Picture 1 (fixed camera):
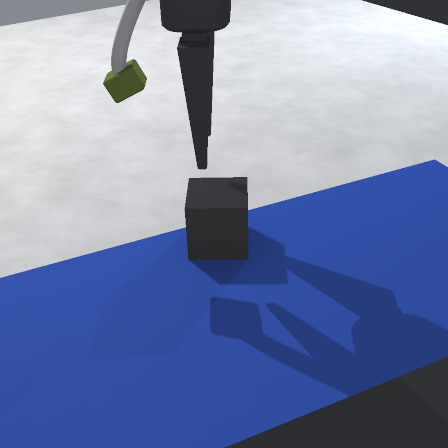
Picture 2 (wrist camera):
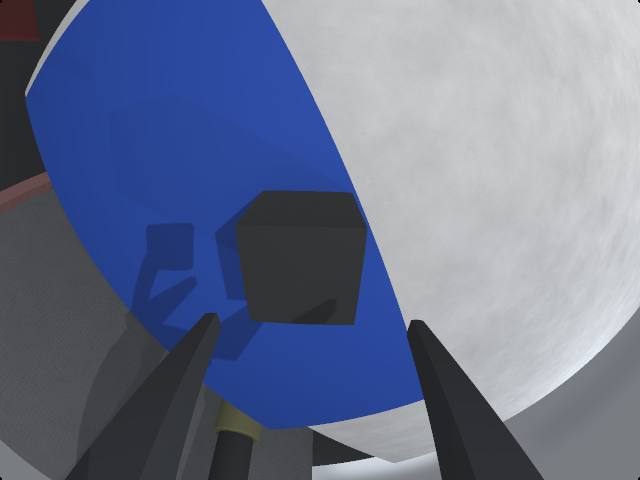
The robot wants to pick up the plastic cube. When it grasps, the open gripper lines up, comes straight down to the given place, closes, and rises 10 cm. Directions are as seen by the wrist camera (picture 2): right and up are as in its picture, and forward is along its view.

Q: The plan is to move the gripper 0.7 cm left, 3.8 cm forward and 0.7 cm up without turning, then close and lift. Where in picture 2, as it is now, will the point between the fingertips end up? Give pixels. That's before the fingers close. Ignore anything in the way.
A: (302, 287)

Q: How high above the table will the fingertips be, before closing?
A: 6.6 cm

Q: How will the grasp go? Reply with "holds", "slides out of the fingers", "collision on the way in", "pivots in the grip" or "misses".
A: misses

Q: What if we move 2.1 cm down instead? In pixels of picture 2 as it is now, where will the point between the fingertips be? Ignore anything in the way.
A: (314, 378)

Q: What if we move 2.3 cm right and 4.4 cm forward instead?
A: (359, 297)

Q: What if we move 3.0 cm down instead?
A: (314, 395)

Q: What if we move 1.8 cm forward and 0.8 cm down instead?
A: (314, 329)

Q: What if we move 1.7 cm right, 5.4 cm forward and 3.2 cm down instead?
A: (344, 345)

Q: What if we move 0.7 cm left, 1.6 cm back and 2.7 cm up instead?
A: (285, 250)

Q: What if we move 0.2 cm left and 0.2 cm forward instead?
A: (309, 325)

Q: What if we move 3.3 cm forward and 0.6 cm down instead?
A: (315, 314)
